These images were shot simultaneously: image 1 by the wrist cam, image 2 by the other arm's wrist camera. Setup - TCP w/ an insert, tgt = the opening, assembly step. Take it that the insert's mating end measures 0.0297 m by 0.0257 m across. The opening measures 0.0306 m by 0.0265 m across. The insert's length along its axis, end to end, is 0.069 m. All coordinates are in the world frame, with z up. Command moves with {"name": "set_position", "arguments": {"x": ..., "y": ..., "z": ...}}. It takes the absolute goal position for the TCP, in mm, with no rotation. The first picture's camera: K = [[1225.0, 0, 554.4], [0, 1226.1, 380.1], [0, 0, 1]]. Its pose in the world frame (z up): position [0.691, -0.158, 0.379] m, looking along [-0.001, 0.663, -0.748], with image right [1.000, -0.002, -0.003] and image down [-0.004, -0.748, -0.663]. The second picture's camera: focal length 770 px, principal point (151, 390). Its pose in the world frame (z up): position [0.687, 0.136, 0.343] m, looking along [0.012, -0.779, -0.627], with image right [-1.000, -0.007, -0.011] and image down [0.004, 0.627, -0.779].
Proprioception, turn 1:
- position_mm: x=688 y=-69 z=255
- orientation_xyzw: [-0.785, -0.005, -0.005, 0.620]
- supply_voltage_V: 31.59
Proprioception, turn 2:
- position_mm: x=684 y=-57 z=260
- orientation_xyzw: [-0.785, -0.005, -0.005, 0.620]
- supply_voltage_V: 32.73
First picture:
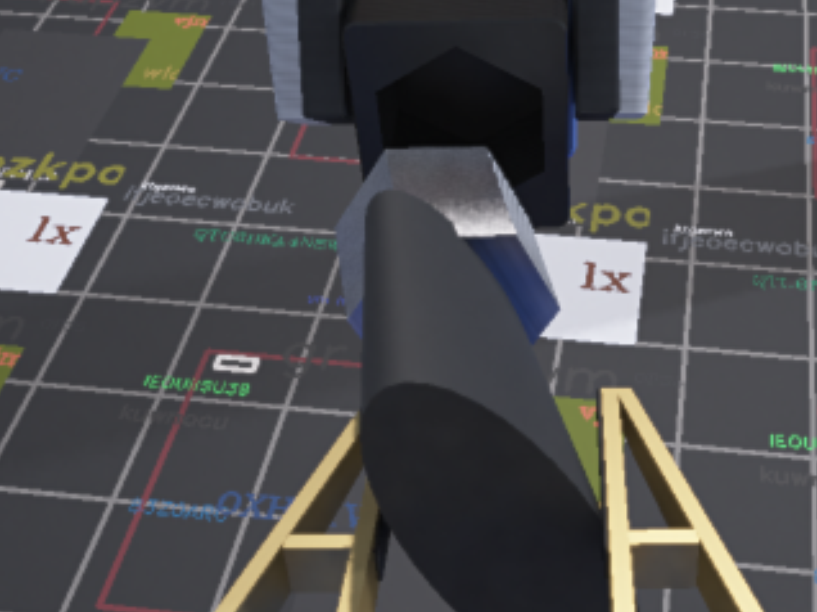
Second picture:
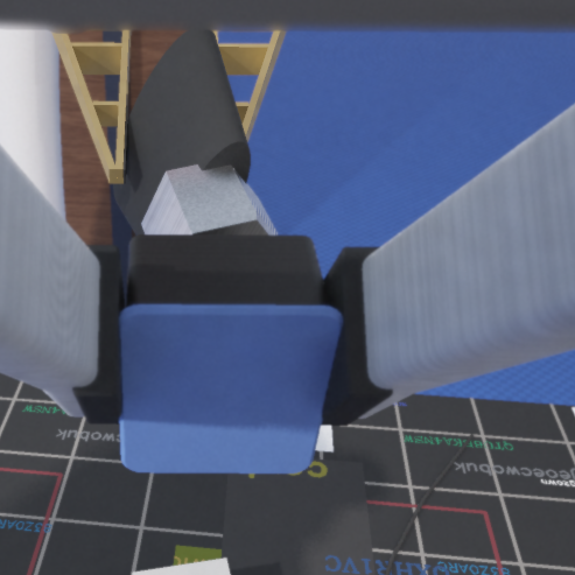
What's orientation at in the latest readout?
[-0.785, -0.005, -0.005, 0.620]
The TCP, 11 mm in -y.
{"name": "set_position", "arguments": {"x": 684, "y": -68, "z": 260}}
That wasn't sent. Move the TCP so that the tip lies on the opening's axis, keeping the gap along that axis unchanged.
{"name": "set_position", "arguments": {"x": 688, "y": -57, "z": 263}}
